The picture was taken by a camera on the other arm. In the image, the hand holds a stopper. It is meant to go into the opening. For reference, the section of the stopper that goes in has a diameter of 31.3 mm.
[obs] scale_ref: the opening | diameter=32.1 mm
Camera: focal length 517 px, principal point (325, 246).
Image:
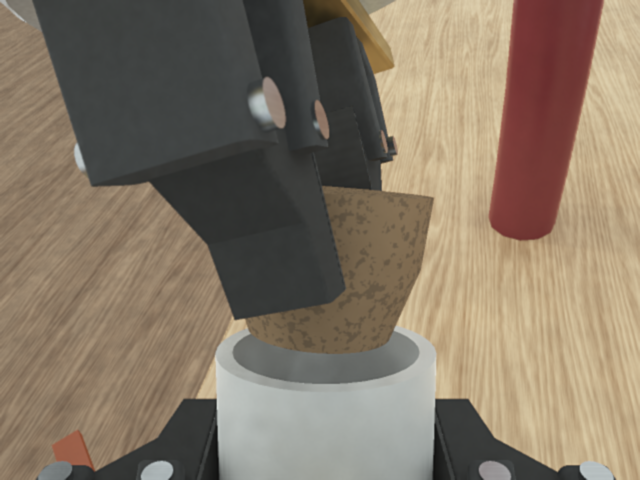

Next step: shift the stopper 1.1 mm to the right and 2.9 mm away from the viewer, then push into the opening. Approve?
No. Swing the stopper's tail end 4° to the left, pivoting on its leading end. Then make that move, and push it straight in.
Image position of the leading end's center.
(319, 328)
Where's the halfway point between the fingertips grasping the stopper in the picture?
(332, 274)
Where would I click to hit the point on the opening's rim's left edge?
(233, 347)
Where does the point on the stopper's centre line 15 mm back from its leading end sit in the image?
(325, 240)
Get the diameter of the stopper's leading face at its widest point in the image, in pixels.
143
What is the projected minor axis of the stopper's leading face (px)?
43
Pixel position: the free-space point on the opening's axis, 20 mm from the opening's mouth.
(325, 232)
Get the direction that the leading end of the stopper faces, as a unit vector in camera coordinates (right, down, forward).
[-0.07, 0.99, 0.14]
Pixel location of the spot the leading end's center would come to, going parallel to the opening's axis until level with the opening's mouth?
(319, 352)
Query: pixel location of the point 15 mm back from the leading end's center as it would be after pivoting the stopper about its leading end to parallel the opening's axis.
(319, 239)
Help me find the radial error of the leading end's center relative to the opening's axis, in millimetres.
3.1
